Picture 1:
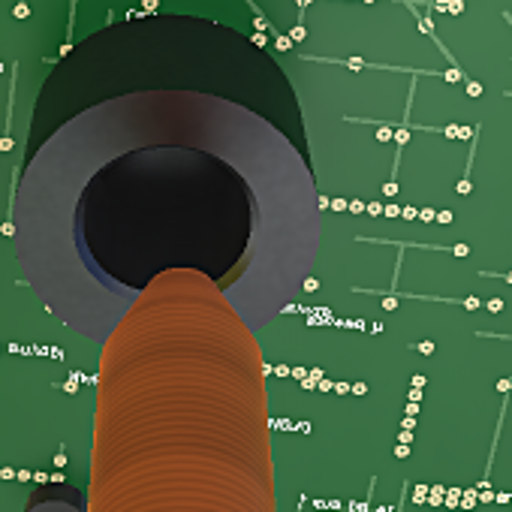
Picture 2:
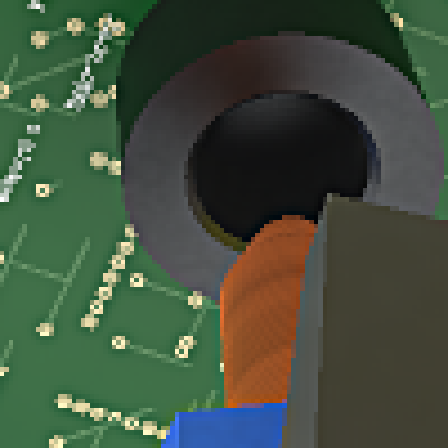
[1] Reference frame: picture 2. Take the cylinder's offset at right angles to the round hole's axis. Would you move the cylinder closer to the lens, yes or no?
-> Yes
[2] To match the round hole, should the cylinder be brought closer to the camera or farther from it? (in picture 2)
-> Closer
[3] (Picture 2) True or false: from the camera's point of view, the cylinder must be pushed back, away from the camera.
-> False
